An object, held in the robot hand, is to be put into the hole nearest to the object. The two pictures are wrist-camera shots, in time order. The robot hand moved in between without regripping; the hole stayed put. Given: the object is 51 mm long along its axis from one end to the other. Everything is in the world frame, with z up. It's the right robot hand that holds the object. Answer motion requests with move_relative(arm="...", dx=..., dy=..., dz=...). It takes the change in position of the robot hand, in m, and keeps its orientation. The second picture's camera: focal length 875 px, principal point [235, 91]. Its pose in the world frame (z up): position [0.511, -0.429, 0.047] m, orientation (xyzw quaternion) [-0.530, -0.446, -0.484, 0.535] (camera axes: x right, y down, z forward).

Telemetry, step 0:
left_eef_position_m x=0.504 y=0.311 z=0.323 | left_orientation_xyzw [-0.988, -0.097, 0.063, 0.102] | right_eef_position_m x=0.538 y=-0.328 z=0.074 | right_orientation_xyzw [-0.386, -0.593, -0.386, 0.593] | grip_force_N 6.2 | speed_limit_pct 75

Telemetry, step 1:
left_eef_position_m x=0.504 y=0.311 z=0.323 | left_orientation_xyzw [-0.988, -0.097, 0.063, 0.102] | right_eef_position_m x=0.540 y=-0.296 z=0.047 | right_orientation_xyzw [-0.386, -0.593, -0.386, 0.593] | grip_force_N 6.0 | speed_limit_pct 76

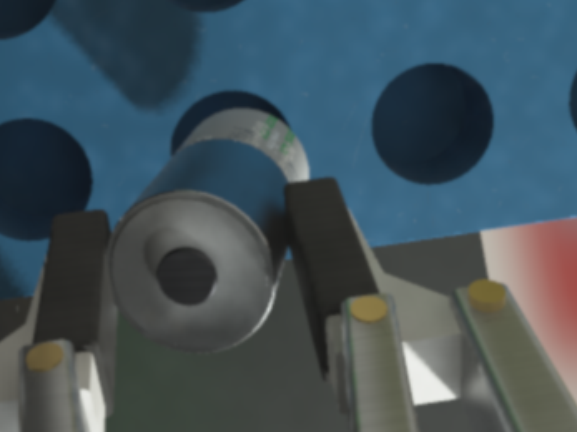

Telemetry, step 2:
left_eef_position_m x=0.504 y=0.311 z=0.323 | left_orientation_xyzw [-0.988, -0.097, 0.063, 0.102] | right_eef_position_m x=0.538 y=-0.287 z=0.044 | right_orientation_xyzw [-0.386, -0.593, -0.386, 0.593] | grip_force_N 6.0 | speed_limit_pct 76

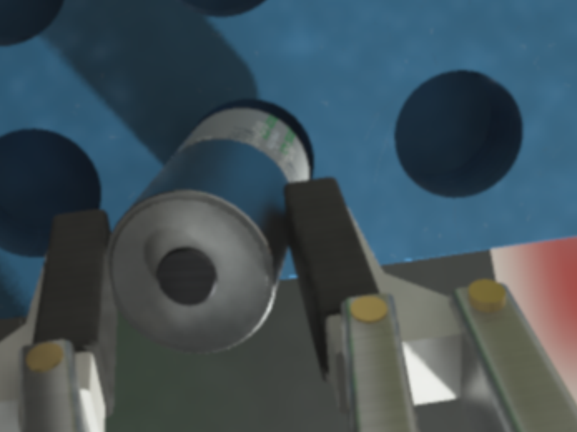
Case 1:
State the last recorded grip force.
6.0 N
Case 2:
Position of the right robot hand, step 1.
x=0.540 y=-0.296 z=0.047
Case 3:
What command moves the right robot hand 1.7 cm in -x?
move_relative(arm="right", dx=-0.017, dy=0.000, dz=0.000)
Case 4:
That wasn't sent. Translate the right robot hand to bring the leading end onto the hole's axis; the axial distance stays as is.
move_relative(arm="right", dx=0.000, dy=0.000, dz=0.001)
